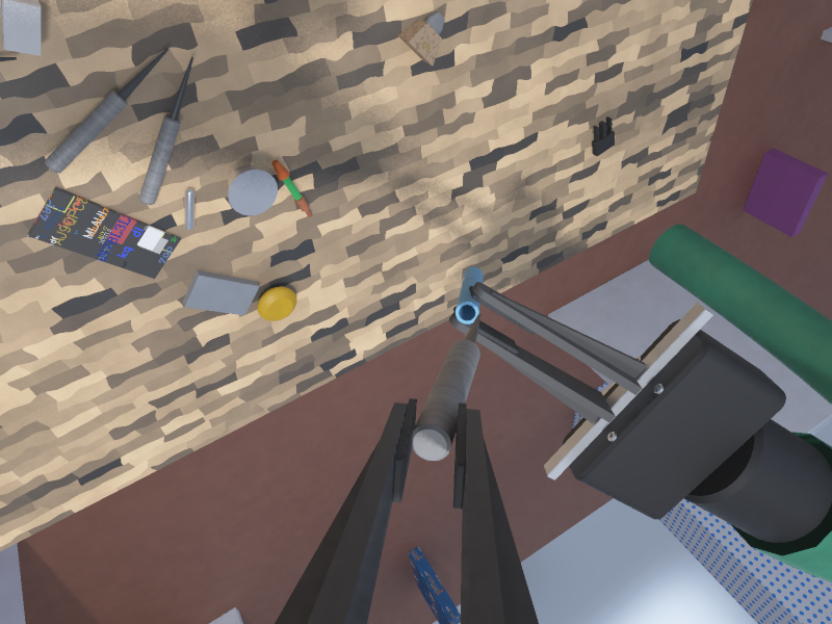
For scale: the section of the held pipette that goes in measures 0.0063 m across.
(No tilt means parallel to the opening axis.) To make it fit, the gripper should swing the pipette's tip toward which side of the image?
Left
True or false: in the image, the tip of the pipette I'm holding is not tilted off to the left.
True
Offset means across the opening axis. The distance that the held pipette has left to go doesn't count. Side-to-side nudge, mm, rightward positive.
-5 mm
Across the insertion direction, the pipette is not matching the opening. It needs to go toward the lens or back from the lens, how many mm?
Back from the lens, 3 mm.
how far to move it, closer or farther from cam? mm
farther, 3 mm
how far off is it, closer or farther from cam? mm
closer, 3 mm
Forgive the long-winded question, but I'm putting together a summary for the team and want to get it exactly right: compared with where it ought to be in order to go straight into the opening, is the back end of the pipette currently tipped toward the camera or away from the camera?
Away
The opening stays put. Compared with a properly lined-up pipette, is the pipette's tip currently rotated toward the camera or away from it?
The tip is rotated 2° toward the camera.
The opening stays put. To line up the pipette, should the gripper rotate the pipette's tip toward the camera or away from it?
Rotate the tip 2° away from the camera.
